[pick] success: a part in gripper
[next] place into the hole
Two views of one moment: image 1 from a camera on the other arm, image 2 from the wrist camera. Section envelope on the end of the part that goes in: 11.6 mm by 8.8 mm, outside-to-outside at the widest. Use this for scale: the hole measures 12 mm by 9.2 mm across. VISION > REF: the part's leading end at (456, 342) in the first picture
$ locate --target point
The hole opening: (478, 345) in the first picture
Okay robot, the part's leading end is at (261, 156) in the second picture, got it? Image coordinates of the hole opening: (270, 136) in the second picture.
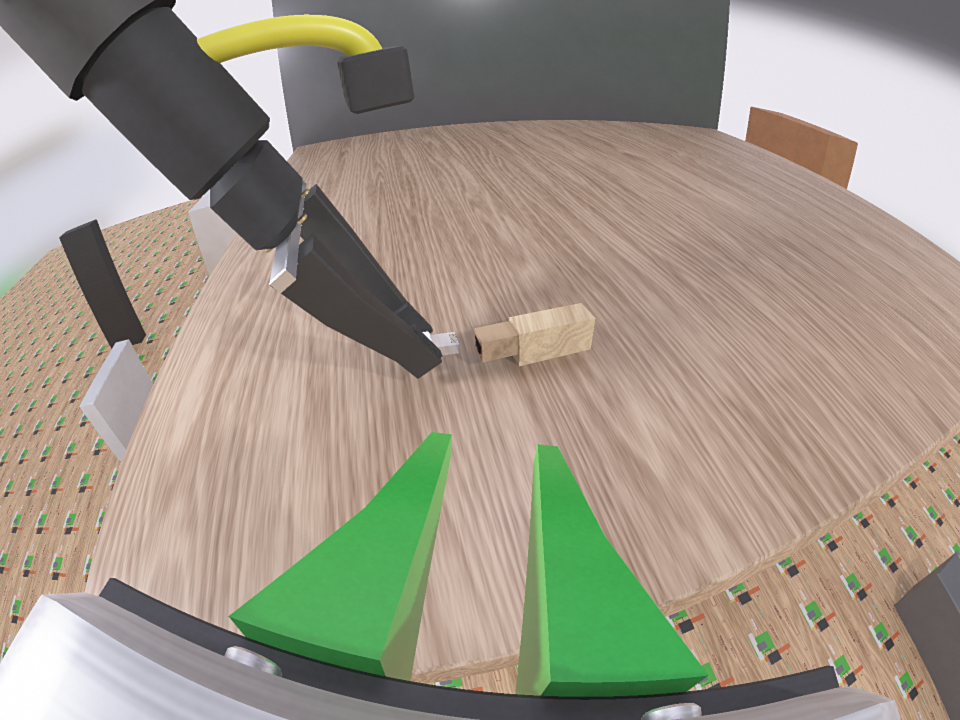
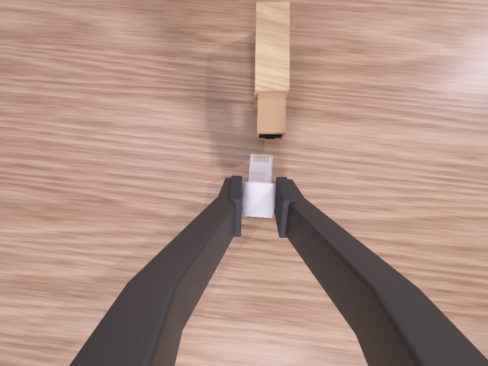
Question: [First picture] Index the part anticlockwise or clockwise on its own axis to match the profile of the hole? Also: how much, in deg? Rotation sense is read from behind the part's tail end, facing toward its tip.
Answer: anticlockwise, 2°
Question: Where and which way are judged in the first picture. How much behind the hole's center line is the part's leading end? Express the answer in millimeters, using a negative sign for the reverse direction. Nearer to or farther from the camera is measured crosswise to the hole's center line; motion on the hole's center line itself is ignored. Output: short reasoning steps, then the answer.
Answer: The first picture: tip at (456, 342), hole at (478, 345)
The second picture: tip at (261, 156), hole at (270, 136)
Let g be the gap along the axis, d the offset away from the first picture's camera, and s the offset downward in the first picture
s ≈ -4.3 mm
In the first picture it looks 11.6 mm out along the axis: 0.98 g + 0.22 d = 11.6
In the second picture it looks -4.7 mm across the axis (right is positive): -0.83 d + 0.56 s = -4.7
Solving: g = 11.2 mm, d = 2.8 mm
Answer: 2.8
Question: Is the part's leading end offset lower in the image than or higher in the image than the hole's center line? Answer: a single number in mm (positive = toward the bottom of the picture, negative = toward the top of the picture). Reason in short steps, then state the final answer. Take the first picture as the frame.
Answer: Tip at (456, 342), hole at (478, 345)
Gap along the axis ≈ 11.3 mm
Pushed straight in, it lands at (475, 338)
Its miss has a component of 7.4 px toward the top of the picture
Scale that way ≈ 1.75 px/mm
Offset = 7.4 / 1.75 = 4.2 mm
Answer: -4.2
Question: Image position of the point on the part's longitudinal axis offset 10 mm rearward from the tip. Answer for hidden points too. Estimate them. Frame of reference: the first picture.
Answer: (439, 344)
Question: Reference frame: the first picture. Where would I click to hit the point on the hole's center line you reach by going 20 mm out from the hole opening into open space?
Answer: (444, 352)
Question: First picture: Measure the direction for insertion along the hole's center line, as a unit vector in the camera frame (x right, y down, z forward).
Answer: [0.95, -0.22, 0.21]
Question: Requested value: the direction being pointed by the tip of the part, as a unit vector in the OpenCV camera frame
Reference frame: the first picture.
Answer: [0.97, -0.14, 0.21]
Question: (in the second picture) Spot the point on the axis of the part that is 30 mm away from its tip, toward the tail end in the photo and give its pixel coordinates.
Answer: (257, 212)
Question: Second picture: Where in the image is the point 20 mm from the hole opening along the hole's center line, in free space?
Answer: (270, 172)
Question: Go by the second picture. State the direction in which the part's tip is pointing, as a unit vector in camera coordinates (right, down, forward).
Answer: [0.07, -0.99, 0.13]
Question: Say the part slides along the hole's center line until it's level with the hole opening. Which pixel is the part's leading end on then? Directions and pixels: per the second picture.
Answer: (261, 135)
